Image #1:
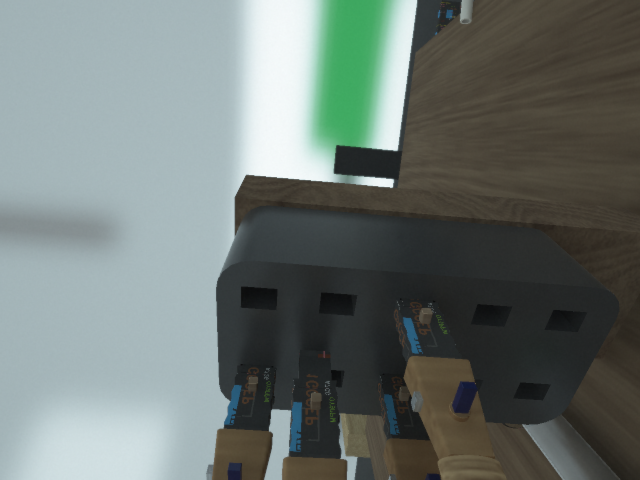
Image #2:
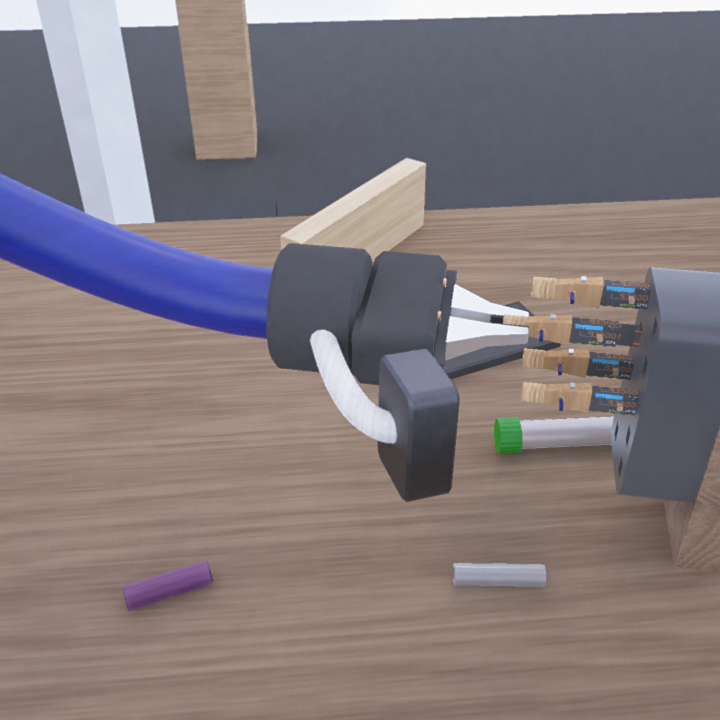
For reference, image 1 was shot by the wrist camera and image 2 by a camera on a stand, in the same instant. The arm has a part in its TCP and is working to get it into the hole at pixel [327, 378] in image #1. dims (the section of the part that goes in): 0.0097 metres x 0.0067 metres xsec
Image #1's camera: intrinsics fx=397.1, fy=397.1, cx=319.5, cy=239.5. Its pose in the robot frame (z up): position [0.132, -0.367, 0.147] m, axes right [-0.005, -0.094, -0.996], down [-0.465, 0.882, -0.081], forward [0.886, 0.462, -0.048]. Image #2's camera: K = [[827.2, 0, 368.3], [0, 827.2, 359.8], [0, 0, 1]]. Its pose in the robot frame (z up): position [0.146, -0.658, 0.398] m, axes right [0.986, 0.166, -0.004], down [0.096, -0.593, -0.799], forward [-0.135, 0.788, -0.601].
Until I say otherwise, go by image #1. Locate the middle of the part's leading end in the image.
(314, 357)
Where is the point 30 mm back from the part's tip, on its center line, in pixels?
(314, 443)
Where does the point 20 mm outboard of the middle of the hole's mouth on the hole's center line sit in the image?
(328, 429)
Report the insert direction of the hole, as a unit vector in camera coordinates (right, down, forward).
[0.00, -0.46, 0.89]
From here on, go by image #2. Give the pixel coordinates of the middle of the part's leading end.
(639, 336)
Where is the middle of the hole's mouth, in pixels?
(639, 333)
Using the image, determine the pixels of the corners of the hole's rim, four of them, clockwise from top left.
(640, 321), (642, 329), (638, 345), (636, 337)
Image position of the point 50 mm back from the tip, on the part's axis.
(545, 327)
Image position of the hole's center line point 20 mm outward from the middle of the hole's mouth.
(602, 330)
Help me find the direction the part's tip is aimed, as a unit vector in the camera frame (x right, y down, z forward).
[0.98, 0.10, -0.15]
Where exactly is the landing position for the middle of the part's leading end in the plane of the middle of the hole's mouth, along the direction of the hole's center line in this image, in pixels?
(643, 336)
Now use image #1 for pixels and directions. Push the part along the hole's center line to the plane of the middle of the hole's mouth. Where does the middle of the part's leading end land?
(314, 353)
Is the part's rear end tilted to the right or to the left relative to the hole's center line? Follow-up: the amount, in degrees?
Right, 1°
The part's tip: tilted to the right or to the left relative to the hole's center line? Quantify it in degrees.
Left, 1°
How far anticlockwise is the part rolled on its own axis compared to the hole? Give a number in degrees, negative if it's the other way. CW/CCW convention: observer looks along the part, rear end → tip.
0
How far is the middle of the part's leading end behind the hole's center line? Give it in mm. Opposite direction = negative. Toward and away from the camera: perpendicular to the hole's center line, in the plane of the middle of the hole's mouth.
-11.3
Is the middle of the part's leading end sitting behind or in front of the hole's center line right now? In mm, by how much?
In front, 11.3 mm
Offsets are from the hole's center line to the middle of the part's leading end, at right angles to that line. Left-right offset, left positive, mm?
4.3 mm
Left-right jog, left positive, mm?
-4.3 mm
